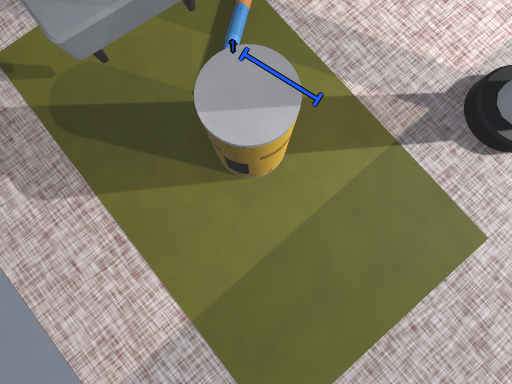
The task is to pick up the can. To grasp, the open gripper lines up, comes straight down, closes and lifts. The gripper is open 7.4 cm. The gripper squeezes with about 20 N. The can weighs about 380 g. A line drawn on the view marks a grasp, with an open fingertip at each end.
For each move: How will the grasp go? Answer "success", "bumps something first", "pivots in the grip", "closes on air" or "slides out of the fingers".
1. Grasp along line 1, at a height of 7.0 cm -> slides out of the fingers
